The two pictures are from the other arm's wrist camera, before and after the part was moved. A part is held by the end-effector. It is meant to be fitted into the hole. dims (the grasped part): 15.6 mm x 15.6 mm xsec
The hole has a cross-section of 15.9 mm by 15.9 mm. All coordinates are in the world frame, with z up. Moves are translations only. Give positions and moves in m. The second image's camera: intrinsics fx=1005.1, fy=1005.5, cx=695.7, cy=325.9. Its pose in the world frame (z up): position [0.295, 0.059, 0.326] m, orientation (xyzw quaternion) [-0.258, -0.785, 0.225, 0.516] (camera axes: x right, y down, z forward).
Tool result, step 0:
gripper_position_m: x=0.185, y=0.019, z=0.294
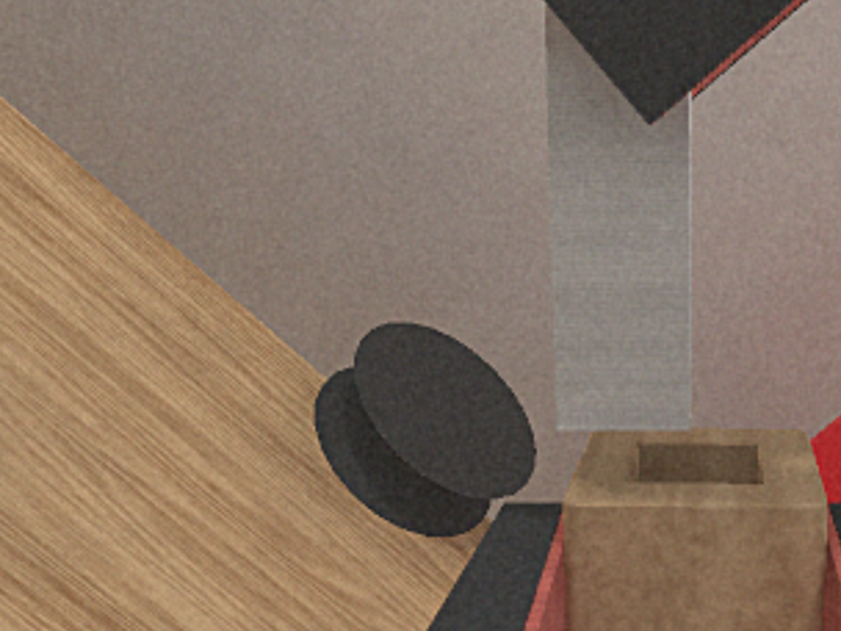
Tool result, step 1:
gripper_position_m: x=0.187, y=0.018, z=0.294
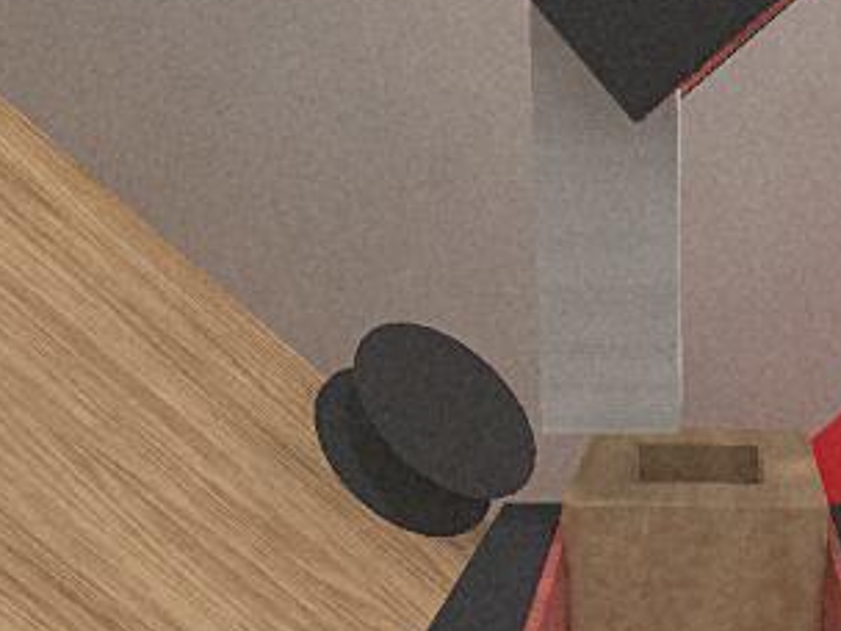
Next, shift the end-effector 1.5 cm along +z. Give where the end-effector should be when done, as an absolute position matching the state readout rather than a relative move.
x=0.187, y=0.018, z=0.309
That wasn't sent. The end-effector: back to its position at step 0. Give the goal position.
x=0.185, y=0.019, z=0.294
